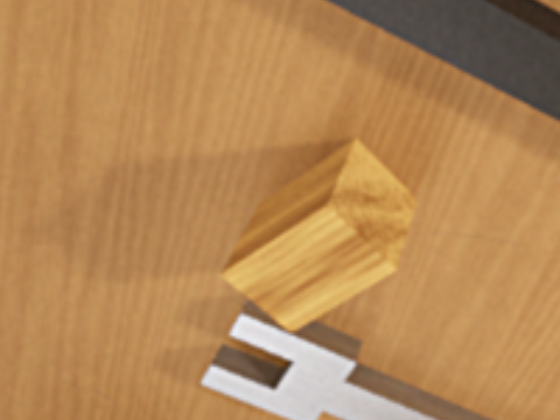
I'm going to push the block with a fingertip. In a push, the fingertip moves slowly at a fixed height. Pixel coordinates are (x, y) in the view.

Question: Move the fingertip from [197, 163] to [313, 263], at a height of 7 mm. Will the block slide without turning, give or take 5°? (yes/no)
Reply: no
